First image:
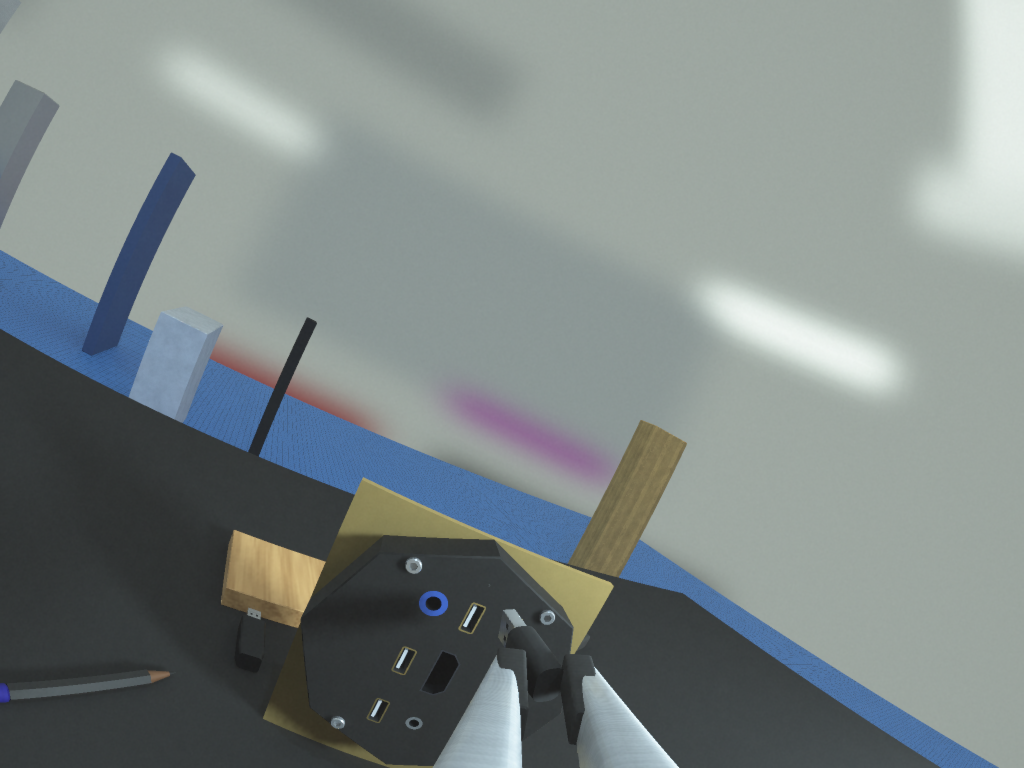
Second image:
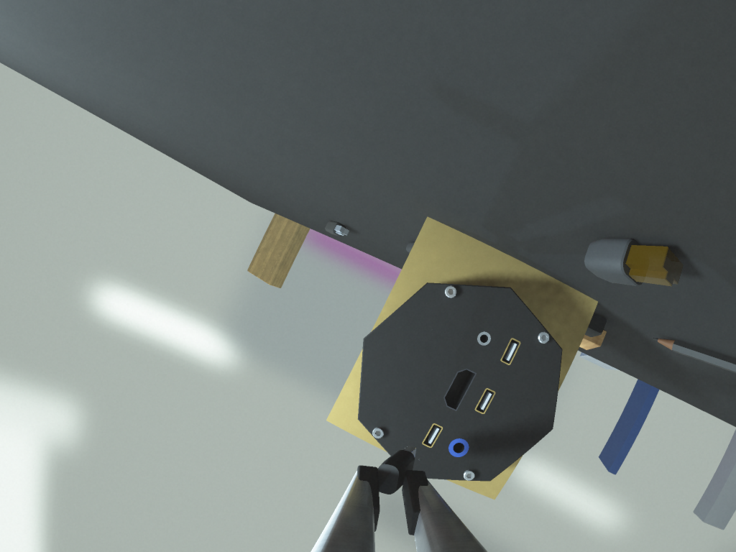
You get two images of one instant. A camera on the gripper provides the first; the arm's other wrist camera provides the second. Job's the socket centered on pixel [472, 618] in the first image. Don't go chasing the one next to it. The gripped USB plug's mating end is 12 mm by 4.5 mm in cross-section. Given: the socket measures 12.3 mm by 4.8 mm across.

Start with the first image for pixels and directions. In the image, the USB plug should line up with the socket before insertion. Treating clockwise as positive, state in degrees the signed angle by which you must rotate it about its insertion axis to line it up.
+19°

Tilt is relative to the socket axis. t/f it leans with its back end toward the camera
false

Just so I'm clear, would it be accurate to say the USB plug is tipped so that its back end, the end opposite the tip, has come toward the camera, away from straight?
No

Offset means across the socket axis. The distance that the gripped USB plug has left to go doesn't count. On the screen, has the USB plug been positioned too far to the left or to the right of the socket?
It has been positioned too far to the right.

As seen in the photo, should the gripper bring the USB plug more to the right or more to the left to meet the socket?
It should bring it more to the left.

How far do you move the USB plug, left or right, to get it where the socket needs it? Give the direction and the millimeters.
11.7 mm left

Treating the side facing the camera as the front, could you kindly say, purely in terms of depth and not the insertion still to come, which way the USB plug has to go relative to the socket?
Toward the back

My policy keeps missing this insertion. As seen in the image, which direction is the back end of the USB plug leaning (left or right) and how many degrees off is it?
Right, 11 degrees
